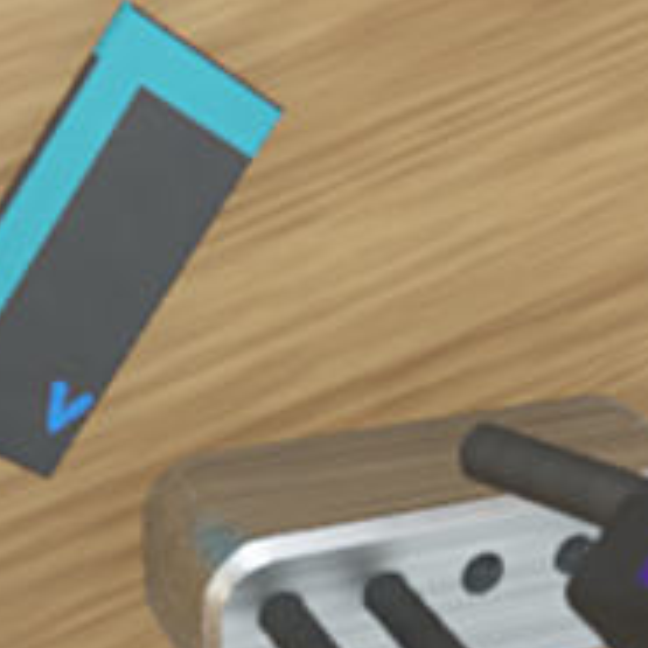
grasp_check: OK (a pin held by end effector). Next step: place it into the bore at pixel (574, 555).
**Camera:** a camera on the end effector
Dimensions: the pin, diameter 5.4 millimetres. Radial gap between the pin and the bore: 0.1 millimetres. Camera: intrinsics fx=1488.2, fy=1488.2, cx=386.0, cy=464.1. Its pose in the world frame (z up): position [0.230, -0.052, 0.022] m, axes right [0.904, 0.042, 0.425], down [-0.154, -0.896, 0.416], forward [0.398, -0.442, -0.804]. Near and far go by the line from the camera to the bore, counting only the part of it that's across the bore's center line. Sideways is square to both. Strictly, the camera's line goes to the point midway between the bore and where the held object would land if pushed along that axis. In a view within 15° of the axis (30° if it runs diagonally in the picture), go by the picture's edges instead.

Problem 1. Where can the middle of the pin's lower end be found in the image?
(472,448)

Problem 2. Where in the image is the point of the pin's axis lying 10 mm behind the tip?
(563,481)

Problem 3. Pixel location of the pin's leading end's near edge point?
(463,438)

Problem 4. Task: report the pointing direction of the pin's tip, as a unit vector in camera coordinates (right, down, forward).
[-0.73, -0.28, 0.62]

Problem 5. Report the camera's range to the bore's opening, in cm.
17.4 cm

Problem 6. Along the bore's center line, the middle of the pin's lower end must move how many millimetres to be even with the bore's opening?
22.1 mm

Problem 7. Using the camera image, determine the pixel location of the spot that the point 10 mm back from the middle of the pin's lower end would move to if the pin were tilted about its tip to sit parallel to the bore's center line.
(529,497)

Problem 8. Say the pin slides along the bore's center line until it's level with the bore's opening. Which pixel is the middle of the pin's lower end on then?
(367,358)

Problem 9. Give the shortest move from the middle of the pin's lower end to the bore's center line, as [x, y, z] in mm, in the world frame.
[27.4, -28.3, 0.0]

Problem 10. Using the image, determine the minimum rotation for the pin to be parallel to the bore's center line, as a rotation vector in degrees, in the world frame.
[3, -22, 0]

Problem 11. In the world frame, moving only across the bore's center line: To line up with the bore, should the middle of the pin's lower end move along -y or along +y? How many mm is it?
-y, 28.3 mm

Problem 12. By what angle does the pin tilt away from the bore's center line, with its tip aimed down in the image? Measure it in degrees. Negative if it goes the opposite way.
17

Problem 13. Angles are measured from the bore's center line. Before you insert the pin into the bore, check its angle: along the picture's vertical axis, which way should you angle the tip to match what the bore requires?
Up

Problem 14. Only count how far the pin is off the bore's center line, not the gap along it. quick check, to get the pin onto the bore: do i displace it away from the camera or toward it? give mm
away from the camera, 39.3 mm

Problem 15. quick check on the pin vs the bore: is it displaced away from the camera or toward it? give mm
toward the camera, 39.3 mm

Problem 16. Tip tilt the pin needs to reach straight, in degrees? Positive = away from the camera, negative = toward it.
+14°

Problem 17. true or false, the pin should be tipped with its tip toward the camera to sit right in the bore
false

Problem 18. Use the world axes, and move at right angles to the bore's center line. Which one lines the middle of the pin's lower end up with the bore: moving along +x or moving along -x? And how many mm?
+x, 27.4 mm
